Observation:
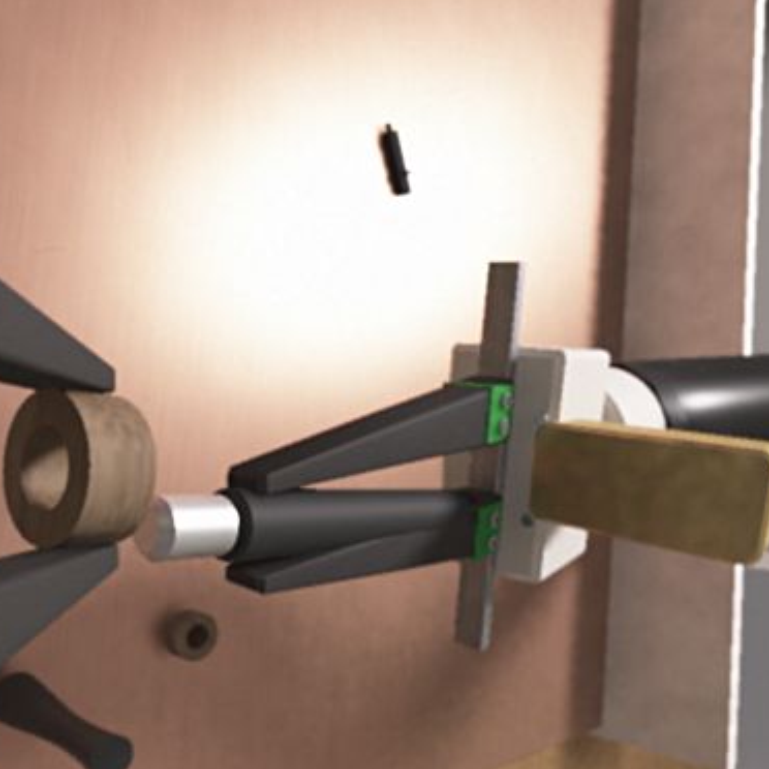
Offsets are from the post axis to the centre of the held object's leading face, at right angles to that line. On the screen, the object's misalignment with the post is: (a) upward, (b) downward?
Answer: (a) upward
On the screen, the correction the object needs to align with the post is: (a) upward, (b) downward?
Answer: (b) downward
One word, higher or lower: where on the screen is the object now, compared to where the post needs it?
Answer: higher
